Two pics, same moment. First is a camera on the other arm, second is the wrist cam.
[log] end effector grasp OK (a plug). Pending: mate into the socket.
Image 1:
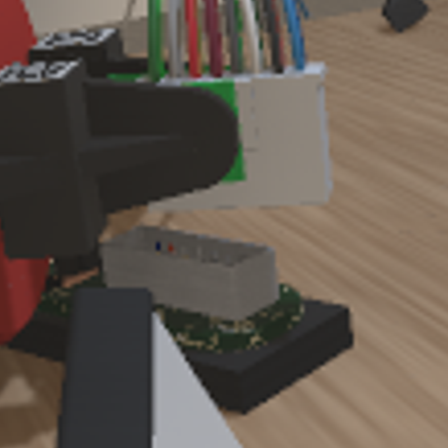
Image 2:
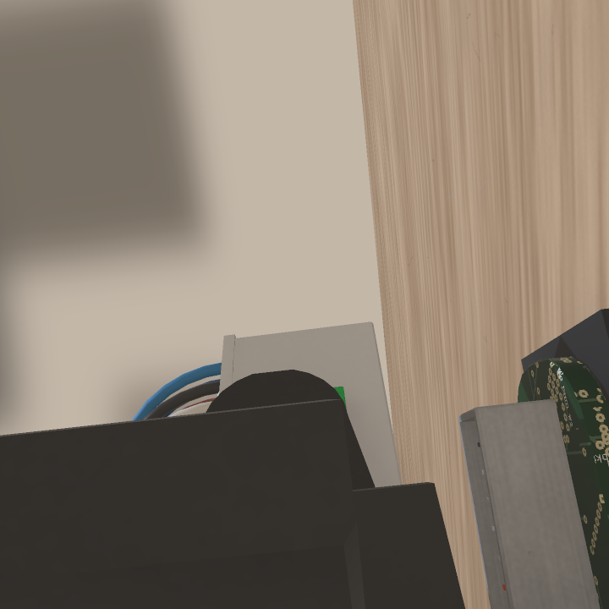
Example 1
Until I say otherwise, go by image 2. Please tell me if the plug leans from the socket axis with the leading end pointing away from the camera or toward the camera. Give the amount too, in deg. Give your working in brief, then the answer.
Leading end at (389, 426)
10 mm back along its center line: (326, 433)
If it were straight, that would be at (326, 433)
The difference has a component of 0.2 px away from the camera
At about 0.64 px/mm, that's 0.2 / 0.64 = 0.3 mm
Its rear end leans asin(0.3 / 10) = 2° that way, so its leading end points toward the camera
Answer: toward, 2°

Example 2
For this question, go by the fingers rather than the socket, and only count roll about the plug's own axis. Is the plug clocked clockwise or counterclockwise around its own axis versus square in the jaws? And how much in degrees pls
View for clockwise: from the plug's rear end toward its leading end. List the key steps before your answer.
Across its leading end, its midline runs from (374, 342) to (409, 538)
Square in the fingers, that would run from (374, 345) to (408, 535)
So it's rolled about 2° clockwise
Answer: clockwise, 2°

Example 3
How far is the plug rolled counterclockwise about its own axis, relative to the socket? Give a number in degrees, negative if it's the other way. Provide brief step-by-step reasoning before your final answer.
Across its leading end, its midline runs from (374, 342) to (409, 538)
Matched to the socket, that would run from (373, 315) to (406, 550)
So it's rolled about 31° counterclockwise
Answer: 31

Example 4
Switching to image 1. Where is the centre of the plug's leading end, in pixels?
(241, 201)

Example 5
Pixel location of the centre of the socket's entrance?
(184, 244)

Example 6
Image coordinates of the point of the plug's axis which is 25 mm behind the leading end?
(228, 82)

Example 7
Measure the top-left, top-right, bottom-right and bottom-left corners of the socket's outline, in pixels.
(105, 242), (142, 225), (267, 247), (231, 265)

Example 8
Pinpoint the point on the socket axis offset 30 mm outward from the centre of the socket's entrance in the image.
(166, 111)

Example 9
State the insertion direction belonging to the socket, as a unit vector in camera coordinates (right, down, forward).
[0.12, 0.96, 0.24]

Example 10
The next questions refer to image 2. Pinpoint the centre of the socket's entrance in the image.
(488, 545)

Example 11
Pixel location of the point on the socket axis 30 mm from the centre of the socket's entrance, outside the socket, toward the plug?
(290, 565)

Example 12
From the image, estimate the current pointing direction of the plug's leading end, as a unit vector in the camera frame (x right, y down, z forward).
[0.99, -0.12, -0.07]

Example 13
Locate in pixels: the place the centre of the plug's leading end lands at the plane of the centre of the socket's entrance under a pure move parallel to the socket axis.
(467, 418)

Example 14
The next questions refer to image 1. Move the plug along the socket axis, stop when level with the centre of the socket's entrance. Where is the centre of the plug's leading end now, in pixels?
(248, 257)

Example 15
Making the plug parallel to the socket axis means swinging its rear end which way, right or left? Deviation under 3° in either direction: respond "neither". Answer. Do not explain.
neither
